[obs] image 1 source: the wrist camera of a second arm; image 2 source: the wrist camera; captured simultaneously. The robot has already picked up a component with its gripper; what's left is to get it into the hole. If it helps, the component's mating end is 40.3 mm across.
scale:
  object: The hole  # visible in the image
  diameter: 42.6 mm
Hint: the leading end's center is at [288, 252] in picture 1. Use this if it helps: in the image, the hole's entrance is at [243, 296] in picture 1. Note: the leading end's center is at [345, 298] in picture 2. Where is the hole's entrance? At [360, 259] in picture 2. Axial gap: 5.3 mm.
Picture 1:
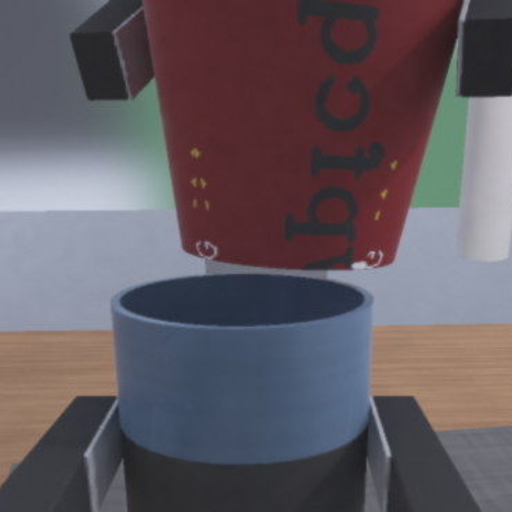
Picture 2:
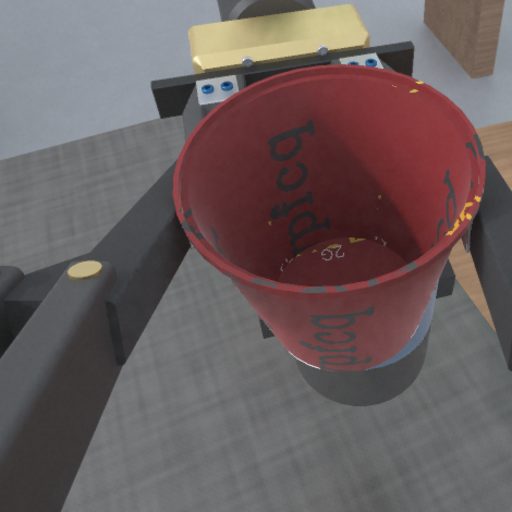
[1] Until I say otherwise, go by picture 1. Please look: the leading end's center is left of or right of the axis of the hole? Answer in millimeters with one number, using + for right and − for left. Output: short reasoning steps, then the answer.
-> Leading end at [288, 252], hole at [243, 296]
Gap along the axis ≈ 5.3 mm
Pushed straight in, it lands at [288, 279]
Its miss has a component of 45.1 px right
Scale that way ≈ 5.44 px/mm
Offset = 45.1 / 5.44 = 8.3 mm
So: +8.3
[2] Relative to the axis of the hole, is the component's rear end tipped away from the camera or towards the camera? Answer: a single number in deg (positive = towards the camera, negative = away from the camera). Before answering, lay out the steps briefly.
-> If it were straight, the component would be seen about 81° from end-on
It's seen about 82° from end-on
Its rear end leans 82 - 81 = 1° away from the camera, so its leading end points towards the camera
So: -1
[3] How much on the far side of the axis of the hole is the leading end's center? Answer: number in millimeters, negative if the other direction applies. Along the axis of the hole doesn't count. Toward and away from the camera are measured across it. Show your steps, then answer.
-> Picture 1: leading end at [288, 252], hole at [243, 296]
Picture 2: leading end at [345, 298], hole at [360, 259]
Let g be the gap along the axis, d the offset away from picture 1's camera, and s the offset to the right in picture 1
s ≈ 8.3 mm
In picture 1 it looks 8.2 mm out along the axis: 0.98 g + 0.21 d - 0.01 s = 8.2
In picture 2 it looks -10.1 mm out along the axis: 0.59 g - 0.77 d - 0.23 s = -10.1
Solving: g = 5.3 mm, d = 14.7 mm
So: +14.7
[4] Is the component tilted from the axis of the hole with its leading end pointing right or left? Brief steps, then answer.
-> Leading end at [288, 252]
30 mm back along its center line: [298, 81]
If it were straight, that would be at [288, 80]
The difference has a component of 9.8 px right
At about 5.65 px/mm, that's 9.8 / 5.65 = 1.7 mm
Its rear end leans asin(1.7 / 30) = 3° that way, so its leading end points left
So: Left
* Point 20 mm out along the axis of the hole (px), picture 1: [240, 176]
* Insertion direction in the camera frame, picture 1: [0.00, 0.93, 0.36]
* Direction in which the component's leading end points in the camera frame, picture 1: [-0.06, 0.94, 0.34]
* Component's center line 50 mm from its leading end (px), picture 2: [329, 166]
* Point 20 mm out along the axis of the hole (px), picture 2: [360, 214]
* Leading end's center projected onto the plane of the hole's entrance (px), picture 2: [345, 309]
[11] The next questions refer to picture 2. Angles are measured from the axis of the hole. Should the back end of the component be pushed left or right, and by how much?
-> Right, 3°
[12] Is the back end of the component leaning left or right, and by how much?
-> Left, 3°
